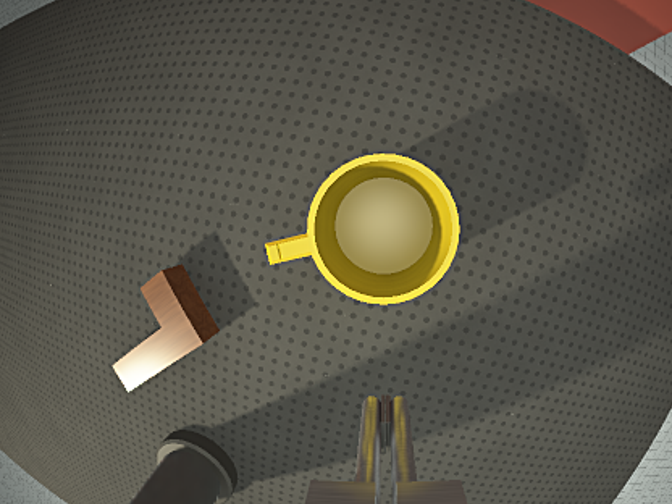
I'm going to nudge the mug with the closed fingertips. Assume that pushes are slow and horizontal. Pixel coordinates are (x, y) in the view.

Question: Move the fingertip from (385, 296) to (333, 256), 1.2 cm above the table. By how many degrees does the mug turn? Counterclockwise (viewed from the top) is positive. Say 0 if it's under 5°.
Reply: -32
